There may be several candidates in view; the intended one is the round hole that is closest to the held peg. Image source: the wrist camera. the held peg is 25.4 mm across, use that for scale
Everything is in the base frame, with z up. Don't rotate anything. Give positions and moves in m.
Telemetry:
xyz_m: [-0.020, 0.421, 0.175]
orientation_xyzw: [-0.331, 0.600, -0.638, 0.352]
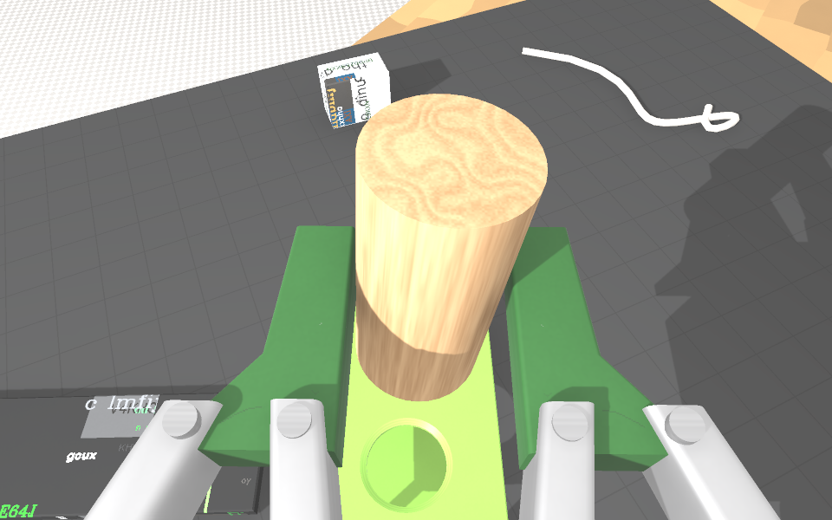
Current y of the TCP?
0.421

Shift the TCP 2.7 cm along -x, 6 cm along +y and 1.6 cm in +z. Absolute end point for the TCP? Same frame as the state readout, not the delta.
[-0.047, 0.481, 0.191]
